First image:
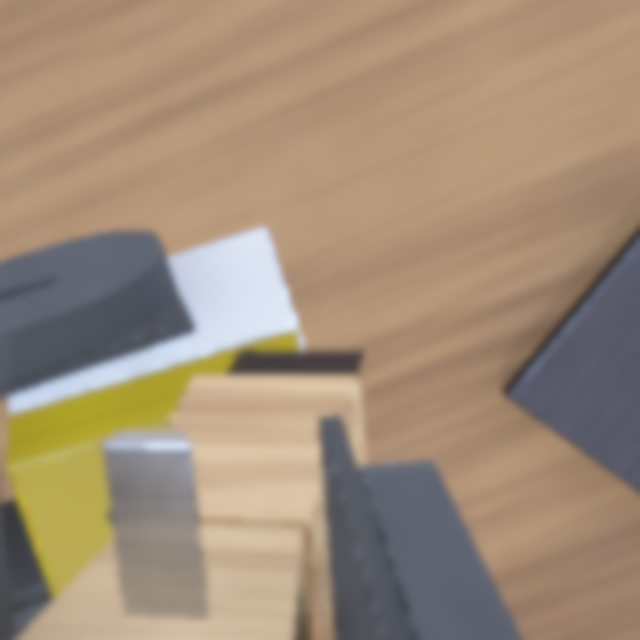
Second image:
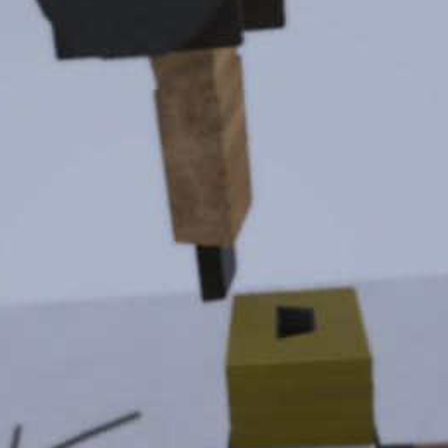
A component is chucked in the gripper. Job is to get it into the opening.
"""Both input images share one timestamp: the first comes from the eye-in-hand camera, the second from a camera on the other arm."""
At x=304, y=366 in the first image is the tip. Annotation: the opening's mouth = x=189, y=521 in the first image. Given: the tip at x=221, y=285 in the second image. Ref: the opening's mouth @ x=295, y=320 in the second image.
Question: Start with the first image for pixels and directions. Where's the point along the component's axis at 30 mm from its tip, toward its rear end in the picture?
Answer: x=204, y=615
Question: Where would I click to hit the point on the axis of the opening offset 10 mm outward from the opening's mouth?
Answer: x=198, y=590
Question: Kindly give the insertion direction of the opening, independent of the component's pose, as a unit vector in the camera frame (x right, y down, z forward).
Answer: [0.10, -0.28, 0.95]
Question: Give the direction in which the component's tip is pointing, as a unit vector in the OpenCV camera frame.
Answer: [0.35, -0.36, 0.86]
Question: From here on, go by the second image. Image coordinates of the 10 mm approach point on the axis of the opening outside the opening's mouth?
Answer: x=289, y=229
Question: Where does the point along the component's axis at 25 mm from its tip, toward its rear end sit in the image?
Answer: x=199, y=81
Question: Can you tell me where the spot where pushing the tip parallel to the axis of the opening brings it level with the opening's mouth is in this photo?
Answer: x=221, y=294
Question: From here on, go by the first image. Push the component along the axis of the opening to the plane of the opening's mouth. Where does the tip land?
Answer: x=302, y=360
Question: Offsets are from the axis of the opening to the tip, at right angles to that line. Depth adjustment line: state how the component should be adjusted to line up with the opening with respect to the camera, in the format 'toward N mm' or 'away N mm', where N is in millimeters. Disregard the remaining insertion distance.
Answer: away 9.4 mm
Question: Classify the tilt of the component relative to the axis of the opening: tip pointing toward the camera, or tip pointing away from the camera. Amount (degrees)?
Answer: Toward, 2°
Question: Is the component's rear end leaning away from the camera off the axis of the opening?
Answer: Yes
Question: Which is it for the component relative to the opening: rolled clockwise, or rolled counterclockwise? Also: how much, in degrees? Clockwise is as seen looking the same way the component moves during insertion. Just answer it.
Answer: Clockwise, 12°
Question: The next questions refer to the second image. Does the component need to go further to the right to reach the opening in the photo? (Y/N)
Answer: Y
